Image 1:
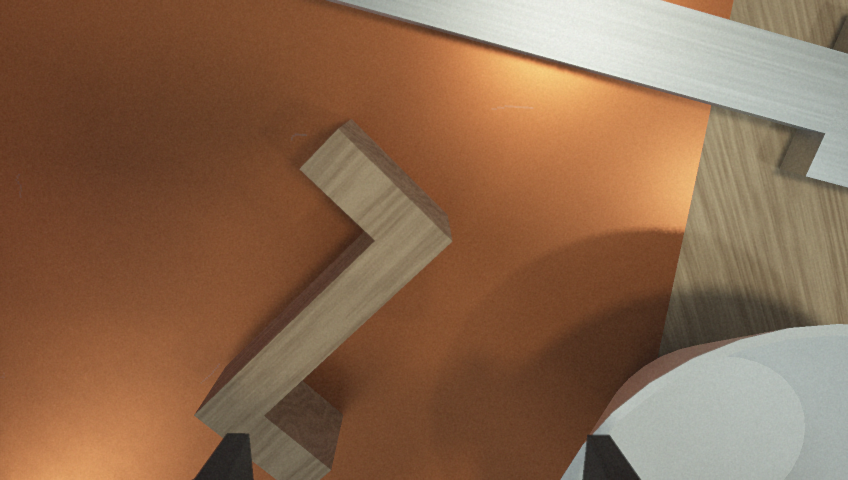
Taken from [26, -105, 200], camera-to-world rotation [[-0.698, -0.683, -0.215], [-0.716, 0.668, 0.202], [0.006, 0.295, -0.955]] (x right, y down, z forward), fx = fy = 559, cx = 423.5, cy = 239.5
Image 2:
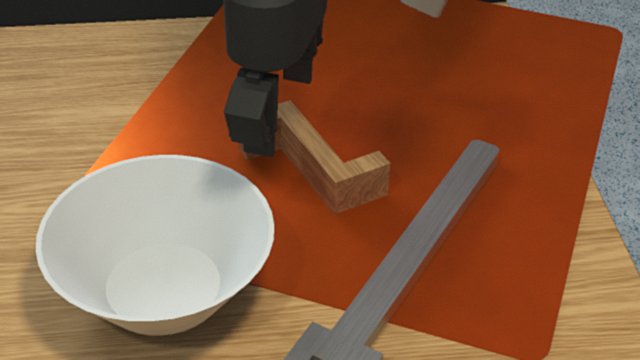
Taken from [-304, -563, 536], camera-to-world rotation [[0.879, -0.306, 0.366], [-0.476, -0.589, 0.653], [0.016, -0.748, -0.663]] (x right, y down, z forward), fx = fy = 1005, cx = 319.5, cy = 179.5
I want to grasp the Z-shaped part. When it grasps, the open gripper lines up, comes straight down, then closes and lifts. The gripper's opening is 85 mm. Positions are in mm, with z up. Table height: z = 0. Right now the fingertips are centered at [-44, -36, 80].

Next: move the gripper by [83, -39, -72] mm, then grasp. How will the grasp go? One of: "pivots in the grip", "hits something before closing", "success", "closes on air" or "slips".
slips

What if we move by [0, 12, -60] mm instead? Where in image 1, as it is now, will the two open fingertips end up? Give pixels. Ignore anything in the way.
[279, 374] and [512, 375]

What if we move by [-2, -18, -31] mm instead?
[324, 368] and [603, 369]

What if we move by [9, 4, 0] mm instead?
[215, 455] and [549, 456]

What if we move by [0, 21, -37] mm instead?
[243, 429] and [502, 430]

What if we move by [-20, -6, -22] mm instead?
[336, 446] and [619, 447]

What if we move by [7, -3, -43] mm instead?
[280, 359] and [539, 360]

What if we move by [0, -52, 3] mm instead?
[396, 345] and [760, 347]
